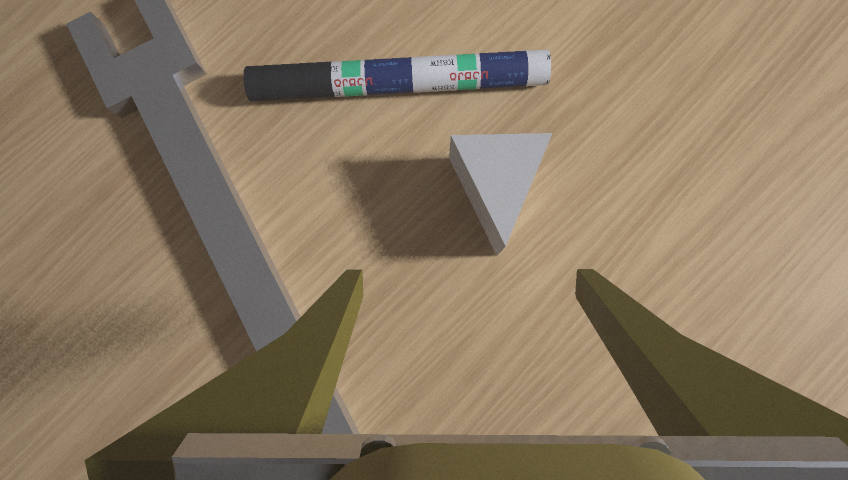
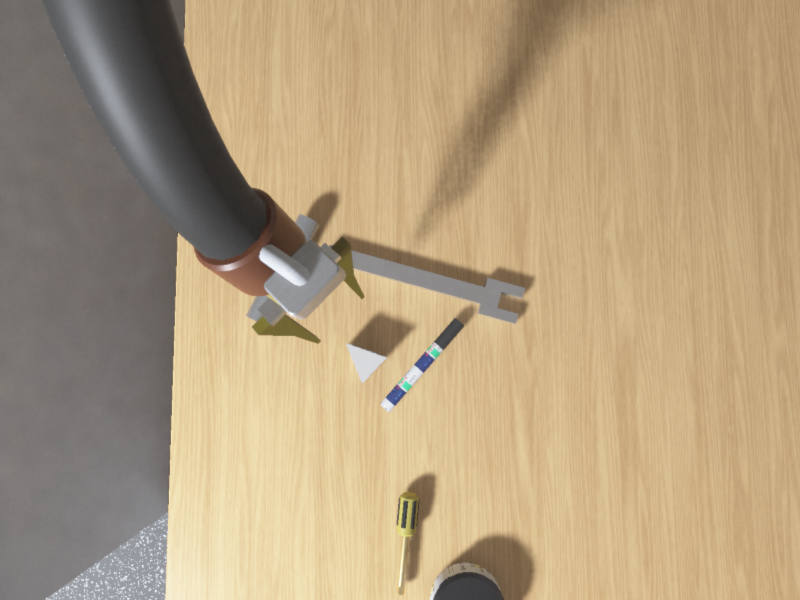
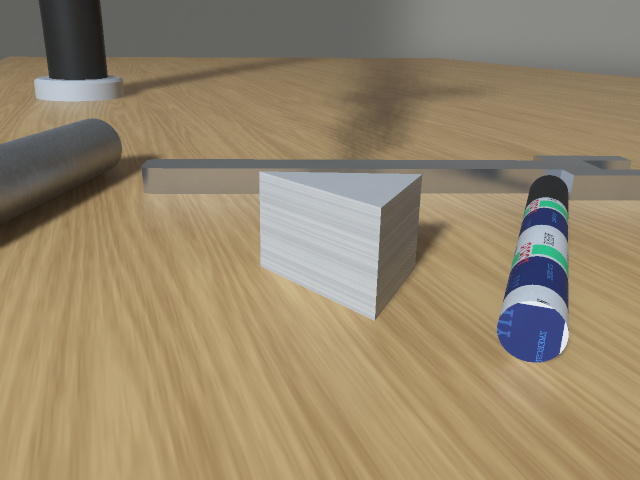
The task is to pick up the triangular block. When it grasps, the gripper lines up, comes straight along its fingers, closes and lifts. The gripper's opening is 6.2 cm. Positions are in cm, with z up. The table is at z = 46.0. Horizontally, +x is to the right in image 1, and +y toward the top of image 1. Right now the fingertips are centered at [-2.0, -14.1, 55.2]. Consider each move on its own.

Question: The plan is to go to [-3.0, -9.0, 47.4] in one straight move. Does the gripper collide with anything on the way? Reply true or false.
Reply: true

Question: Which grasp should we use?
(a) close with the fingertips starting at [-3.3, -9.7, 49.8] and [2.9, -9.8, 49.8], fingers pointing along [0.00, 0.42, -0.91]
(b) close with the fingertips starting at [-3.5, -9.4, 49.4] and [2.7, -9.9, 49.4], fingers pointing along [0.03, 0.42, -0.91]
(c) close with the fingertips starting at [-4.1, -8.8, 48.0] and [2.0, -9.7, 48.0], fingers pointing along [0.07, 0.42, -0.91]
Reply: (c)

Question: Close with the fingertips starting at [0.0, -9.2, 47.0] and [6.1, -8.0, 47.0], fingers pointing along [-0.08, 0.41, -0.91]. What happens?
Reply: A finger hits the triangular block on the way in.

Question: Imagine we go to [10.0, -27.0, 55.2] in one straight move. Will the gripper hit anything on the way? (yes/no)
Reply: no

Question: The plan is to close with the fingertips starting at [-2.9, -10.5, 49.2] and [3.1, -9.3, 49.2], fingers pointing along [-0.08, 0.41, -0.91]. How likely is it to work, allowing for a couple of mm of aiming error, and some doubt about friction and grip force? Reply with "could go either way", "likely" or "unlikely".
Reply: could go either way

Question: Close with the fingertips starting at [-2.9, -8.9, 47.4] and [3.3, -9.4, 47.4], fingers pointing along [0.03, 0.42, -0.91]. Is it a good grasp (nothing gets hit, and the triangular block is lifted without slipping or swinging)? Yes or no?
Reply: Yes
